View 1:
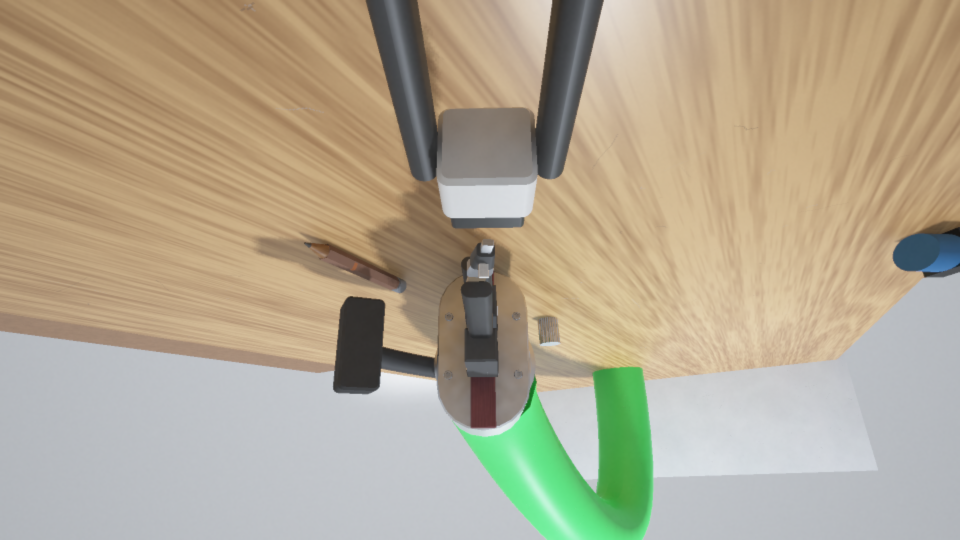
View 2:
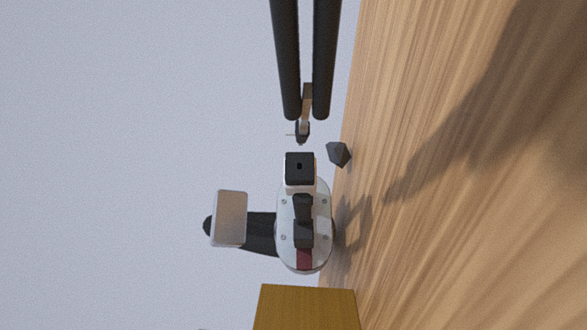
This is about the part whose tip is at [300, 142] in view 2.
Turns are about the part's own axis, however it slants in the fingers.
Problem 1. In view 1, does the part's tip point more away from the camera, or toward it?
Toward
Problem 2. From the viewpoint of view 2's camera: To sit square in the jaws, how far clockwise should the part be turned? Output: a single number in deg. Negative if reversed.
0
